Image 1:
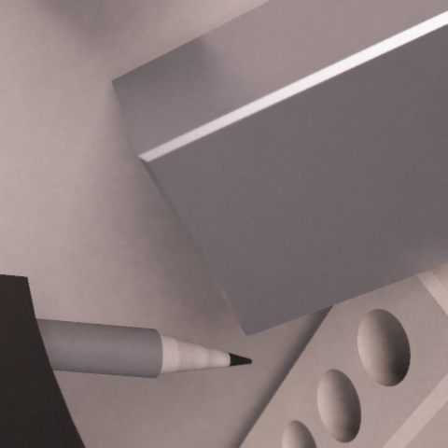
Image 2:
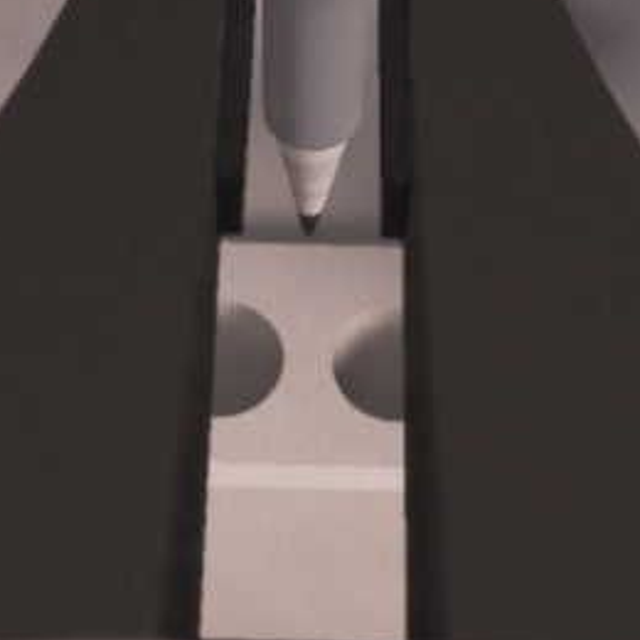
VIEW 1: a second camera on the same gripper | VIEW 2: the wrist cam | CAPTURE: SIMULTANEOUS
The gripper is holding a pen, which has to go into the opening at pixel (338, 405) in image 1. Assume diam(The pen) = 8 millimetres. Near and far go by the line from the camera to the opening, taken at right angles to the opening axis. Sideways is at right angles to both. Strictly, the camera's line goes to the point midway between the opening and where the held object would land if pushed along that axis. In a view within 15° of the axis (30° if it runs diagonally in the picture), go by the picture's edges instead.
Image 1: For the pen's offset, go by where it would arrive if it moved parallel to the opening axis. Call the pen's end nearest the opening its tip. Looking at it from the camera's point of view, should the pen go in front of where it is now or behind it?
behind

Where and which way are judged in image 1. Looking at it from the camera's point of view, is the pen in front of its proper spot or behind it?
front

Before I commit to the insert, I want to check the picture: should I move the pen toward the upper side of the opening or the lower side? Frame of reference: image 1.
Move it toward the lower side in the picture.

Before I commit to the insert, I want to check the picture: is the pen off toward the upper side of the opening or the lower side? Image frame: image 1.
It's off toward the upper side in the picture.
